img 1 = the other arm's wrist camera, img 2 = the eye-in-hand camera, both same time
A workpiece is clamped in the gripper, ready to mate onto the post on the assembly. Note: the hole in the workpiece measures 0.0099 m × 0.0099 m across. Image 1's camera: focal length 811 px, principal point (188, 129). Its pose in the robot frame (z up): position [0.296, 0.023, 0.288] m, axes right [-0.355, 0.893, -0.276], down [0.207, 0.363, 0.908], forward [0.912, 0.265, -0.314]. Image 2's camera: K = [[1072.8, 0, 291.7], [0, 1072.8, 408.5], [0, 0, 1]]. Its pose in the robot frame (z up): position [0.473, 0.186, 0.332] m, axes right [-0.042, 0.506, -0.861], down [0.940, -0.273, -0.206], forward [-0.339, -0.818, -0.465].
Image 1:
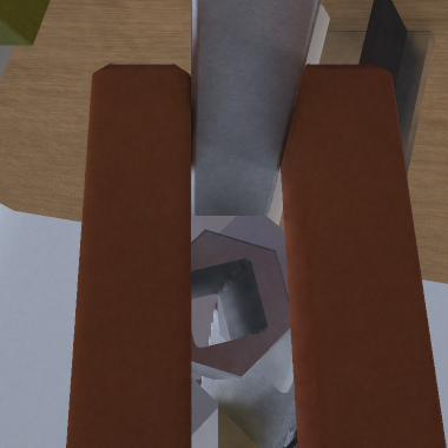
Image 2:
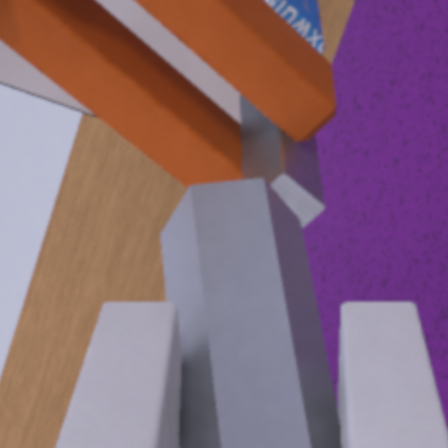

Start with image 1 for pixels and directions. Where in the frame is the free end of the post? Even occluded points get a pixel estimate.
(229, 179)
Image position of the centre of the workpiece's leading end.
(223, 302)
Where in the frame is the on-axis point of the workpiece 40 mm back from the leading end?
(202, 322)
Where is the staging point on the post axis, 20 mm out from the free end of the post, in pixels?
(223, 234)
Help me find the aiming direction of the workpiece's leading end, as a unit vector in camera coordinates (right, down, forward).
[0.05, -0.29, -0.95]
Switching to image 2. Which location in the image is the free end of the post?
(284, 208)
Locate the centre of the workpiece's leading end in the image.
(230, 225)
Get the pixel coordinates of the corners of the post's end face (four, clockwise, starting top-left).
(241, 210), (283, 172), (326, 207), (284, 243)
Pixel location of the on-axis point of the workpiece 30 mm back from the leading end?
(254, 394)
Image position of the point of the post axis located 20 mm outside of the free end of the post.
(290, 290)
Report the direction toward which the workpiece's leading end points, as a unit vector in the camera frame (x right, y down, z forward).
[-0.14, -0.81, 0.57]
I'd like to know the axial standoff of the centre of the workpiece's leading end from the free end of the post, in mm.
15 mm
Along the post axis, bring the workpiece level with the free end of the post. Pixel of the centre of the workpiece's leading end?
(229, 168)
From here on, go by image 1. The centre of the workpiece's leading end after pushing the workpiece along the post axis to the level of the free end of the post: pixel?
(228, 269)
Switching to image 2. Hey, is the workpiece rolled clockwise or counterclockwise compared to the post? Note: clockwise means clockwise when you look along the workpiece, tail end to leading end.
clockwise
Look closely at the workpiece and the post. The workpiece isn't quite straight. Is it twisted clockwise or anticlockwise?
clockwise
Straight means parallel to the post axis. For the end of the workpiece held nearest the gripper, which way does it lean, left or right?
right
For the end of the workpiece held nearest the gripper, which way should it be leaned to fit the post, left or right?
left
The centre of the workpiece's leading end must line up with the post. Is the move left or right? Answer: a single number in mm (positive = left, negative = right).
-8
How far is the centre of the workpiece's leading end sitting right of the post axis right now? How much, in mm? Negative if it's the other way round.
-8
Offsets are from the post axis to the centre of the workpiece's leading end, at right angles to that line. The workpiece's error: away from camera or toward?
Toward the camera.
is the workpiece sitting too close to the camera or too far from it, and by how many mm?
too close to the camera, 8 mm
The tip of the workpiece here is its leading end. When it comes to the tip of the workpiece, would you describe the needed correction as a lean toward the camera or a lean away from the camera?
Away
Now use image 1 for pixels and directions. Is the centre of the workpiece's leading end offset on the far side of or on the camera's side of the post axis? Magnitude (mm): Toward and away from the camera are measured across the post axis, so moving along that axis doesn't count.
camera's side, 11 mm
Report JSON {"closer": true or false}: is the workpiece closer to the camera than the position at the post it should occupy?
{"closer": true}
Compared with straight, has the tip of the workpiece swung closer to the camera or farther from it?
closer
